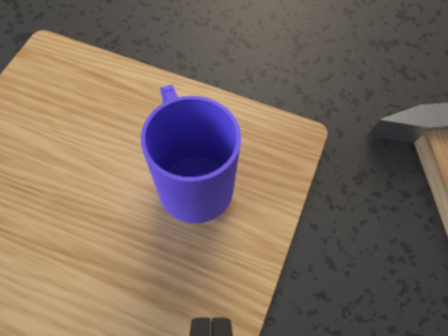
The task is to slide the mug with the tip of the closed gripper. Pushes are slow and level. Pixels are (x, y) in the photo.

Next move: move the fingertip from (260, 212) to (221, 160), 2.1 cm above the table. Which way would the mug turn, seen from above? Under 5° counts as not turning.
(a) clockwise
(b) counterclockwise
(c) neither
b
